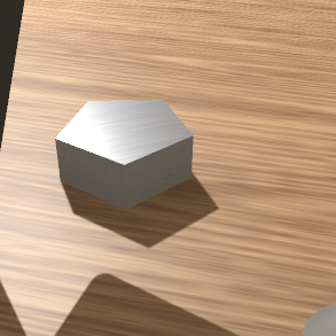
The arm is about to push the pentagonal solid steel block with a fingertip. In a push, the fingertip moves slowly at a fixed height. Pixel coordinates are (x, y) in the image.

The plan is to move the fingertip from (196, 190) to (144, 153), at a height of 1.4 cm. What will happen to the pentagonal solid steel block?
It slides along with almost no turn.
